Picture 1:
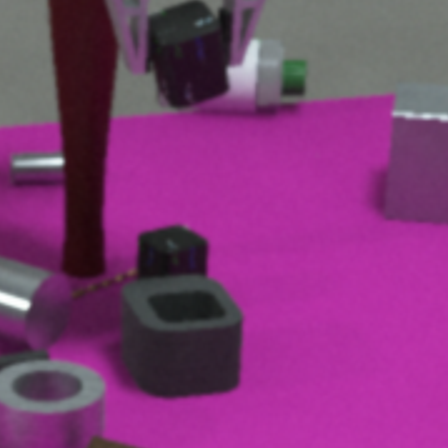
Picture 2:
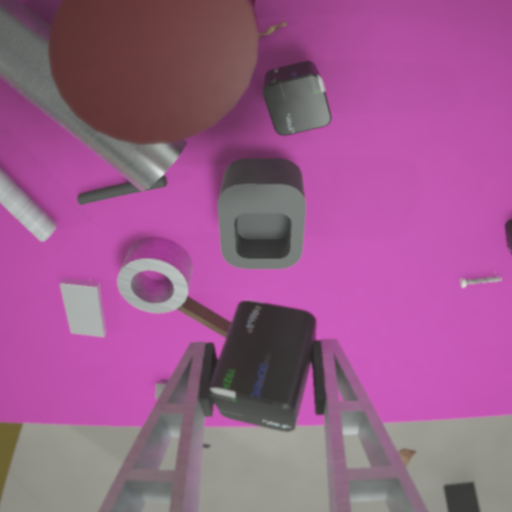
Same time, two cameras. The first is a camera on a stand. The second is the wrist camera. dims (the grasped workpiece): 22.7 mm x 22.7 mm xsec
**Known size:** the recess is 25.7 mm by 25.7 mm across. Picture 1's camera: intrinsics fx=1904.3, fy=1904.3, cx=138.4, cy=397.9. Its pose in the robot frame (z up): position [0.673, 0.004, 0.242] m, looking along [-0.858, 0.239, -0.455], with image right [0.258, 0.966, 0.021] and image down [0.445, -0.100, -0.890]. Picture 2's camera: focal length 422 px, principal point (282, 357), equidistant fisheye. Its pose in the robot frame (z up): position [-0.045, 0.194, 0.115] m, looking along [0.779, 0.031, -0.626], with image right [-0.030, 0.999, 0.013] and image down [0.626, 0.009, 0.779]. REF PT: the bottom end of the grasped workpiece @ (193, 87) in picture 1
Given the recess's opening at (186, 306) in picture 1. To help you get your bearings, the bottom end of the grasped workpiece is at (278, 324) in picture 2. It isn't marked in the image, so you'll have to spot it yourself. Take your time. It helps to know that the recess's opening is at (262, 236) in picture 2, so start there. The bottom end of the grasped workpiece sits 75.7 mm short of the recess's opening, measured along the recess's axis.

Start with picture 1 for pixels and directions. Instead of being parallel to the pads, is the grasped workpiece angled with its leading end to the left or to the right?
right
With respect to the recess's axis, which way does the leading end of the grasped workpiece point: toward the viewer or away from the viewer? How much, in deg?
17° away
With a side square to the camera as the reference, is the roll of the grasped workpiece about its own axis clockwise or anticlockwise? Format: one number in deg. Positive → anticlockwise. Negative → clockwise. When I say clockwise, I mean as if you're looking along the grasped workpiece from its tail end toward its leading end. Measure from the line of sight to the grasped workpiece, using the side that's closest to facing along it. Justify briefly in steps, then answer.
Across its leading end, its midline runs from (165, 96) to (220, 78)
Square to the camera, that would run from (164, 92) to (222, 82)
So it's rolled about 15° anticlockwise
Final answer: 15
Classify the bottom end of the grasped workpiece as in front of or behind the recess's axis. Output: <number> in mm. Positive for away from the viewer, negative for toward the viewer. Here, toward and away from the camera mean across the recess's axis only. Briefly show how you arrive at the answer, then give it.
Picture 1: leading end at (193, 87), recess at (186, 306)
Picture 2: leading end at (278, 324), recess at (262, 236)
Let g be the gap along the axis, d the offset away from picture 1's camera, and s the offset to the right in picture 1
s ≈ -0.4 mm
In picture 1 it looks 78.2 mm out along the axis: 0.91 g + 0.41 d = 78.2
In picture 2 it looks 25.3 mm out along the axis: 0.57 g - 0.79 d + 0.21 s = 25.3
Solving: g = 75.8 mm, d = 22.5 mm
Final answer: 22.5
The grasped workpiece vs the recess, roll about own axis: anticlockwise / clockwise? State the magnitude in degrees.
3° anticlockwise
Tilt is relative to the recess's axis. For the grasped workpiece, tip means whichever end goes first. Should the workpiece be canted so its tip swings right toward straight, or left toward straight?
Left
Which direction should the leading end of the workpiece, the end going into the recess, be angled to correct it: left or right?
left
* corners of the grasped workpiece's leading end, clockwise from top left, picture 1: (156, 82), (210, 64), (230, 93), (175, 111)
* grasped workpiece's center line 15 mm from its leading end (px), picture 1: (187, 52)
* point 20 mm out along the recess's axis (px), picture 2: (261, 263)
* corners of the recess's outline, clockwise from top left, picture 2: (233, 213), (292, 213), (289, 259), (235, 258)
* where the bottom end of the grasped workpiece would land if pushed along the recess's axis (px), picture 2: (277, 196)
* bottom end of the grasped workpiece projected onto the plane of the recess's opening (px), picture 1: (186, 281)
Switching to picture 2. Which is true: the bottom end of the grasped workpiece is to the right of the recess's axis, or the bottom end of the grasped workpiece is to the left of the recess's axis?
right
